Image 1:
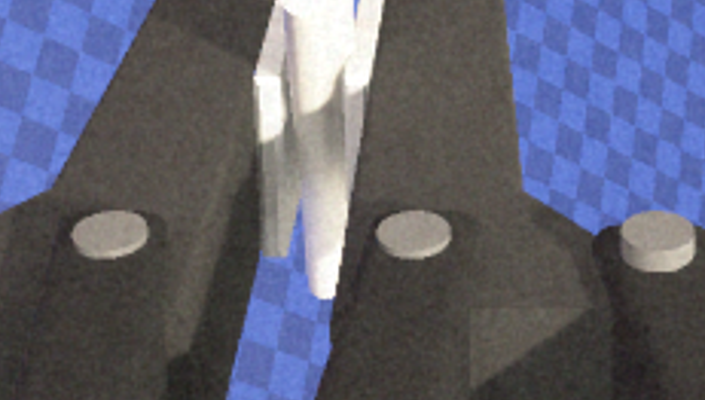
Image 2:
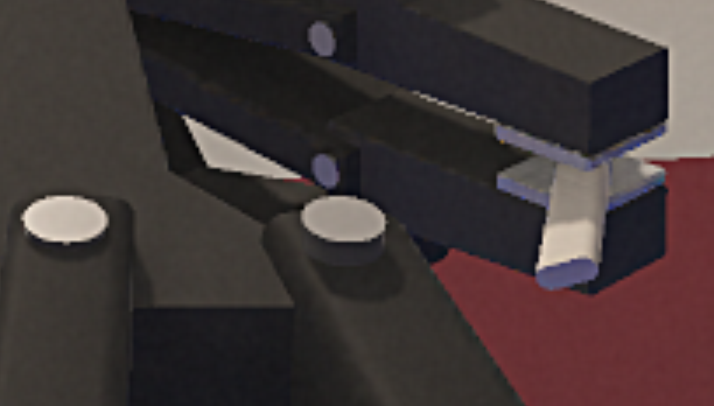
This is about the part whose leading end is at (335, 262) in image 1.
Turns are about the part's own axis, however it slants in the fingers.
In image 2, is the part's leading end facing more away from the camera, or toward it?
Toward
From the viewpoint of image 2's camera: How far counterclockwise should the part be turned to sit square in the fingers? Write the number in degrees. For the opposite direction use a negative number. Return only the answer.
-22
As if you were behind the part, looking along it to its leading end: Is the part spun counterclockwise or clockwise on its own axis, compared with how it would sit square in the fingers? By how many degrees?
Clockwise, 22°
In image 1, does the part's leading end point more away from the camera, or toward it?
Away
